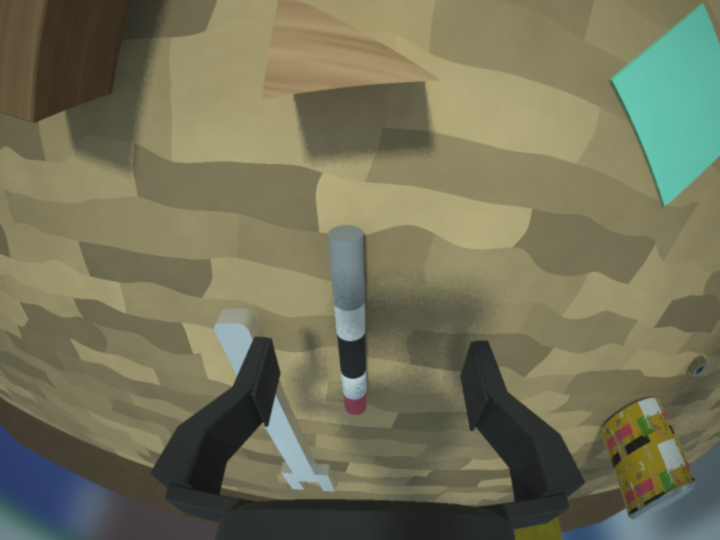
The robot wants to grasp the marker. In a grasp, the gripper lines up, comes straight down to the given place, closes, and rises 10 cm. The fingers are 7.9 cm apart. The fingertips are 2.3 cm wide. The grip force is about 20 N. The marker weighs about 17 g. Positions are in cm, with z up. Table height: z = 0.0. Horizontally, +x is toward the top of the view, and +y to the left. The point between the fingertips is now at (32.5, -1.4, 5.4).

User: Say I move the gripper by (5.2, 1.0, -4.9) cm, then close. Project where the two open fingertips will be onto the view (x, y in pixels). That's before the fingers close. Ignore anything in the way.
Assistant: (263, 192) and (441, 193)

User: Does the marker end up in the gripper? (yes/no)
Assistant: no
